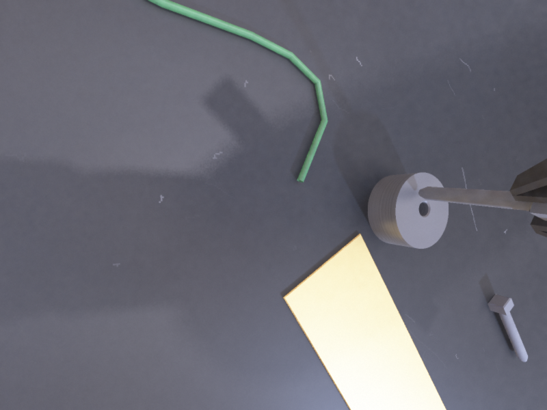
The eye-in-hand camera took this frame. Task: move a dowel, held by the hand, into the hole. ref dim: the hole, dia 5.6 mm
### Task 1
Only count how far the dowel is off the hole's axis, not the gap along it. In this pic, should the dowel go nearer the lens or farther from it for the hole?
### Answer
Farther

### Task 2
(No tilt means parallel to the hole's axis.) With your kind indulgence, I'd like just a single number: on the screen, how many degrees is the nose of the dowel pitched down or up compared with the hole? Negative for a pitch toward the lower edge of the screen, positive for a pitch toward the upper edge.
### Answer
+5°

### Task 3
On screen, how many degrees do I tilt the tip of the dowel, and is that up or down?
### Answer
5°, down

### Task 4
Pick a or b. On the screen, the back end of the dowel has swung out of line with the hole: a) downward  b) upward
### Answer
a

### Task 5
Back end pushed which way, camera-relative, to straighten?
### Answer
Away from the camera.

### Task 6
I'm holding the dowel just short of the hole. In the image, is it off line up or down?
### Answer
up
